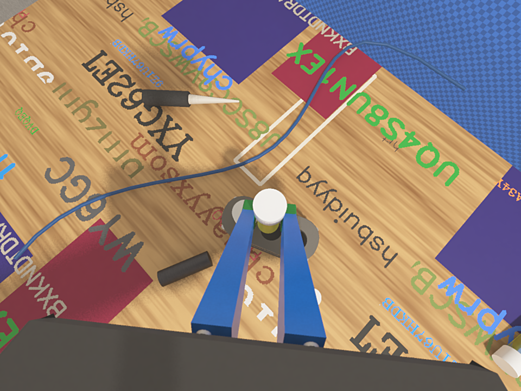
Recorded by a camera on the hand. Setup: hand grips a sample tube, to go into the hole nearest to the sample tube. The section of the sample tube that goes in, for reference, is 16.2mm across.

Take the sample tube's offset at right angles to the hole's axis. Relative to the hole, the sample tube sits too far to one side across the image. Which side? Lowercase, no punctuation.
left

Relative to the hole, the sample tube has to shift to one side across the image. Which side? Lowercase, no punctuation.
right

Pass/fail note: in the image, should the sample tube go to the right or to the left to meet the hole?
To the right
